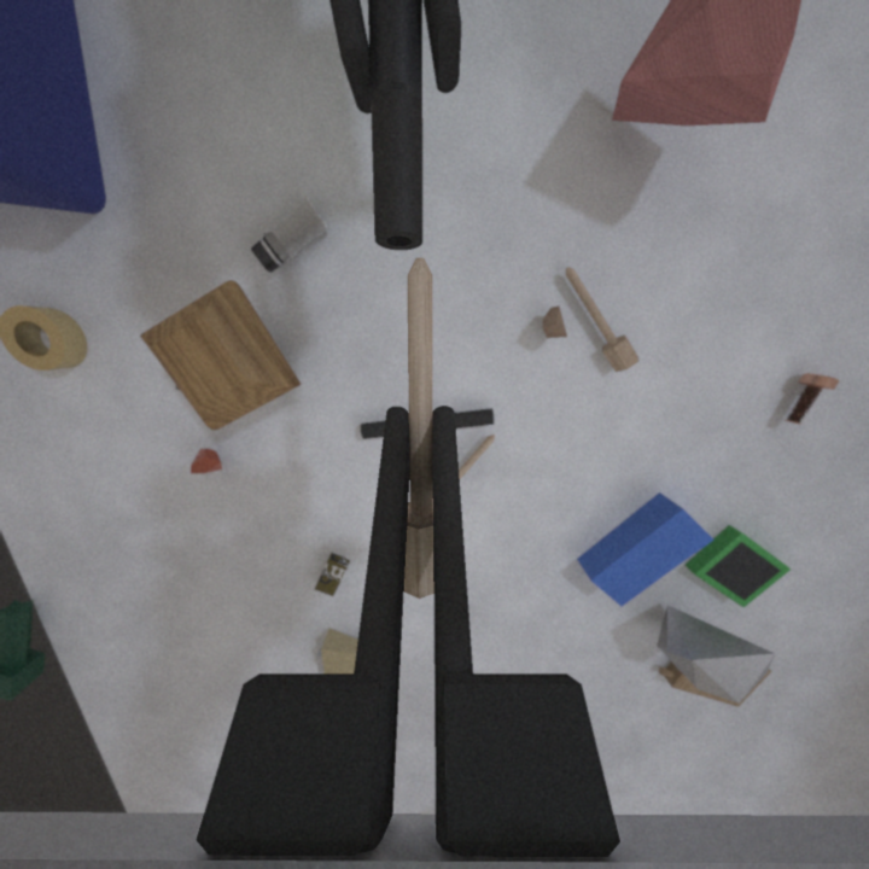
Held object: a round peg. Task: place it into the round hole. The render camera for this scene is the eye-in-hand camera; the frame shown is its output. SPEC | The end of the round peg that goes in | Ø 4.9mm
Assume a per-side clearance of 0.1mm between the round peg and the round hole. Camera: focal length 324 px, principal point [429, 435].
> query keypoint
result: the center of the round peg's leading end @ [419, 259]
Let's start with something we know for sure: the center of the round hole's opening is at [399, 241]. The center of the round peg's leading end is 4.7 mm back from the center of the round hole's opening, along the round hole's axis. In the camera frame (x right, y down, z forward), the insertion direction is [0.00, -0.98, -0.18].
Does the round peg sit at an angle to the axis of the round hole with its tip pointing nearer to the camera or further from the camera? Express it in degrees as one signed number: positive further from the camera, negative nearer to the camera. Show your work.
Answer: If it were straight, the round peg would be seen about 72° from end-on
It's seen about 72° from end-on
Its rear end leans 72 - 72 = 0°
Answer: 0

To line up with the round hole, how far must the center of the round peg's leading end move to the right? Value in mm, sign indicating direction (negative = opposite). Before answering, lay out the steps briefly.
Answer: Tip at [419, 259], round hole at [399, 241]
Gap along the axis ≈ 4.7 mm
Pushed straight in, it lands at [419, 231]
Its miss has a component of 20.8 px to the right
Scale that way ≈ 5.25 px/mm
Offset = 20.8 / 5.25 = 4.0 mm
Answer: -4.0

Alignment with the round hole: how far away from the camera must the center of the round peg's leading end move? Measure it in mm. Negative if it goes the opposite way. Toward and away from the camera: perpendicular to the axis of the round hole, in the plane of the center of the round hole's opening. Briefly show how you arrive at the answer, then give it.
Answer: Tip at [419, 259], round hole at [399, 241]
Gap along the axis ≈ 4.7 mm
Pushed straight in, it lands at [419, 231]
Its miss has a component of 10.6 px nearer to the camera
Scale that way ≈ 2.2 px/mm
Offset = 10.6 / 2.2 = 4.8 mm
Answer: 4.8

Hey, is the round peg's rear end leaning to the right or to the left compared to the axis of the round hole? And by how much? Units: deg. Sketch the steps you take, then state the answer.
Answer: Tip at [419, 259]
50 mm back along its center line: [421, 510]
If it were straight, that would be at [421, 510]
The difference has a component of 0.0 px to the right
At about 4.65 px/mm, that's 0.0 / 4.65 = 0.0 mm
Its rear end leans asin(0.0 / 50) = 0° that way
Answer: 0 degrees
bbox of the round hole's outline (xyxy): [386, 236, 411, 246]
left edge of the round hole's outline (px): [386, 241]
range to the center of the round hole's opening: 7.5 cm
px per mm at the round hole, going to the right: 5.1
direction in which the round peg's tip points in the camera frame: [0.00, -0.98, -0.18]
